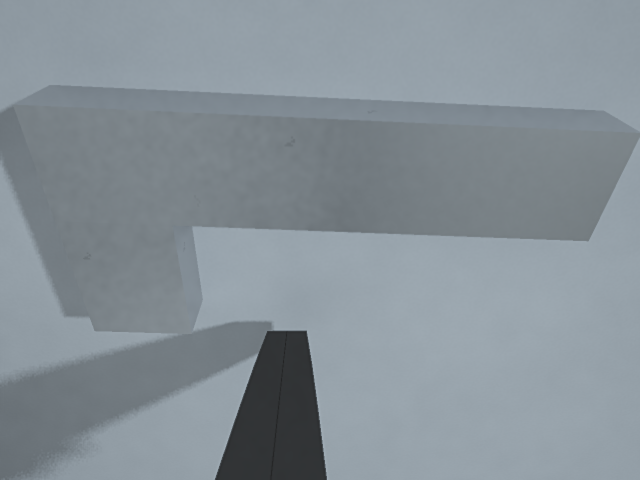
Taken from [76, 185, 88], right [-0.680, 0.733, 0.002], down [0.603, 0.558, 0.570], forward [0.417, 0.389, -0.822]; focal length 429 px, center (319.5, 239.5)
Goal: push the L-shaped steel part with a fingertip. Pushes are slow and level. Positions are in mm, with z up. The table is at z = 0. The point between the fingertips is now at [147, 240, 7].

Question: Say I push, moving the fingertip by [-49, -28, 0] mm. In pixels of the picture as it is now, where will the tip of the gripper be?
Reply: [340, 150]

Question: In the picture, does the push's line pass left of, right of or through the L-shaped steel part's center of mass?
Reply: Right of it

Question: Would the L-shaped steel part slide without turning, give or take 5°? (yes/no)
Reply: no

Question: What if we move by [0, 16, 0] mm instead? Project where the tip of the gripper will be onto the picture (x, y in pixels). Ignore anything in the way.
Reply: [330, 366]
